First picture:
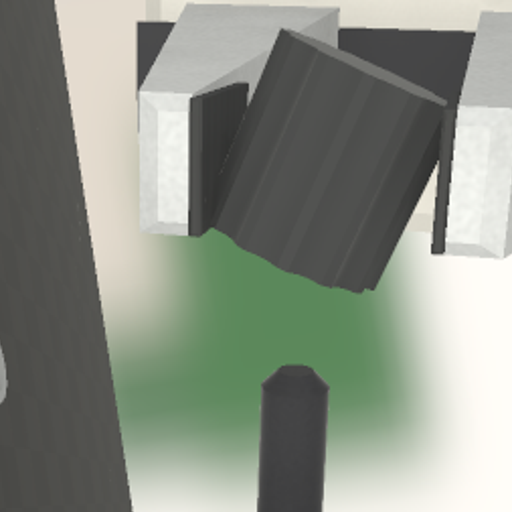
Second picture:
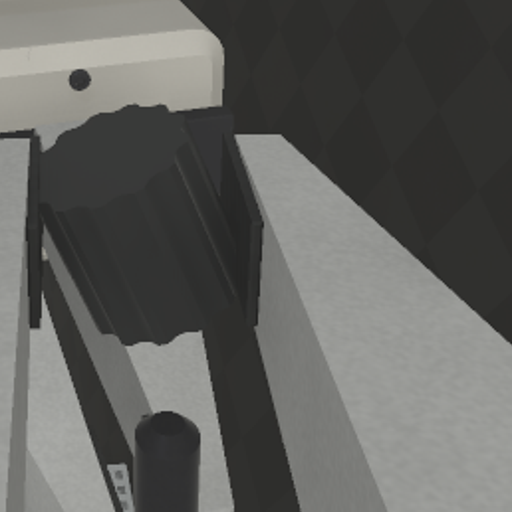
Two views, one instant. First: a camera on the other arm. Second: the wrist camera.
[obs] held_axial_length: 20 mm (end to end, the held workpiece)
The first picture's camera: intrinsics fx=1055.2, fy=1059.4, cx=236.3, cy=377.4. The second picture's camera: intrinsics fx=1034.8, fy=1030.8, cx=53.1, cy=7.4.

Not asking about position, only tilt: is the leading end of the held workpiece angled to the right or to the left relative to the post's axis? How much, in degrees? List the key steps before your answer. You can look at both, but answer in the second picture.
Leading end at [167, 284]
20 mm back along its center line: [107, 157]
If it were straight, that would be at [169, 141]
The difference has a component of 61.8 px to the left
At about 8.56 px/mm, that's 61.8 / 8.56 = 7.2 mm
Its tail end leans asin(7.2 / 20) = 21° that way, so its leading end points to the right
=> Right, 21°
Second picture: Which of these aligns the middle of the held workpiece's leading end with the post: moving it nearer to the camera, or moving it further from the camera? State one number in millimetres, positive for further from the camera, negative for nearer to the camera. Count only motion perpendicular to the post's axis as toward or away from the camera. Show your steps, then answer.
The second picture: leading end at [167, 284], post at [167, 423]
The first picture: leading end at [290, 248], post at [296, 370]
Let g be the gap along the axis, d the offset away from the second picture's camera, and s the offset to the right in the second picture
s ≈ -0.5 mm
In the second picture it looks 16.0 mm out along the axis: 0.74 g + 0.67 d = 16.0
In the first picture it looks 13.2 mm out along the axis: 0.94 g - 0.32 d + 0.09 s = 13.2
Solving: g = 16.1 mm, d = 6.0 mm
=> -6.0
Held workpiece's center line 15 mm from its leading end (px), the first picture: [349, 119]
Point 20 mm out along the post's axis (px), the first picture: [303, 203]
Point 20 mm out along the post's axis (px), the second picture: [170, 288]
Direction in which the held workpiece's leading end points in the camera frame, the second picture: [0.39, 0.85, 0.36]
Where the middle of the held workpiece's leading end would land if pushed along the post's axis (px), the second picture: [164, 389]
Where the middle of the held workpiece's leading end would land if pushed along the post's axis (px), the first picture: [285, 387]
